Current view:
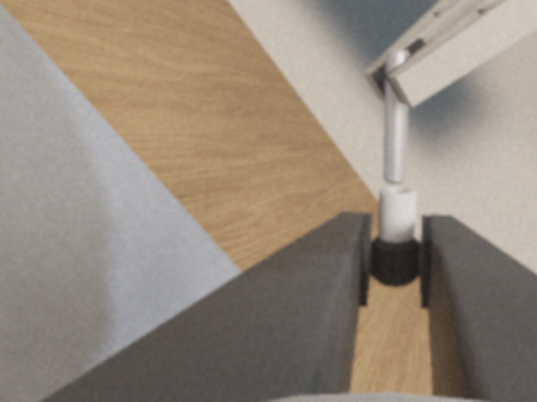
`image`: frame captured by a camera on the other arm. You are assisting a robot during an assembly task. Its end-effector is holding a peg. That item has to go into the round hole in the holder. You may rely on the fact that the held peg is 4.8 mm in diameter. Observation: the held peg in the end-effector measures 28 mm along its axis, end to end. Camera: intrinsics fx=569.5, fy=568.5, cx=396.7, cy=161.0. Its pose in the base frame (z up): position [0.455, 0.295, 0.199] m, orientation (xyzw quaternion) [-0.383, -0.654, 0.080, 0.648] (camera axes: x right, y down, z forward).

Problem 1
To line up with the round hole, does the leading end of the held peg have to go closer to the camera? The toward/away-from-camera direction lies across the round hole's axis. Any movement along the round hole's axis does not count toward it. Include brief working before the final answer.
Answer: Leading end at [394, 182], round hole at [397, 189]
Gap along the axis ≈ 6.6 mm
Pushed straight in, it lands at [393, 211]
Its miss has a component of 21.9 px closer to the camera
Scale that way ≈ 1.14 px/mm
Offset = 21.9 / 1.14 = 19.2 mm
So: No
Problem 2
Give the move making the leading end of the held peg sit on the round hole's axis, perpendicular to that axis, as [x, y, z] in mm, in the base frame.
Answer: [-18.5, 5.3, 0.2]
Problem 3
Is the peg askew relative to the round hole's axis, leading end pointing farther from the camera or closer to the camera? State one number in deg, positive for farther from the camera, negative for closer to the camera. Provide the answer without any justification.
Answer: 0
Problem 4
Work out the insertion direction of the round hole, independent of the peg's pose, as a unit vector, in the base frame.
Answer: [0.21, 0.74, -0.64]
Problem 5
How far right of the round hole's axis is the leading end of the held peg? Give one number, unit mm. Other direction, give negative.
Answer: -0.9
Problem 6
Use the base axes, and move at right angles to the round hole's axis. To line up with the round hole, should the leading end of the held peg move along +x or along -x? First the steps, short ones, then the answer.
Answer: Move right ≈ 0.9 mm, along [0.14, 0.63, 0.77]
Move farther from the camera ≈ 19.2 mm, along [-0.97, 0.25, -0.02]
x: 0.9 × 0.14 + 19.2 × -0.97 = -18.5 mm
So: -x
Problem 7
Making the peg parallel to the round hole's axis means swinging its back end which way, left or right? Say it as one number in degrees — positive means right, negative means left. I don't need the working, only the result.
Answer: 0
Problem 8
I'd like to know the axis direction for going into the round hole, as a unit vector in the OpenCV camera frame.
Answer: [-0.03, 0.98, 0.20]
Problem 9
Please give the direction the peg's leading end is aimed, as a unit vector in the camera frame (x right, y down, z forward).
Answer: [-0.03, 0.98, 0.20]
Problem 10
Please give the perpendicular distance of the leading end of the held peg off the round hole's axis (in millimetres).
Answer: 19.2 mm
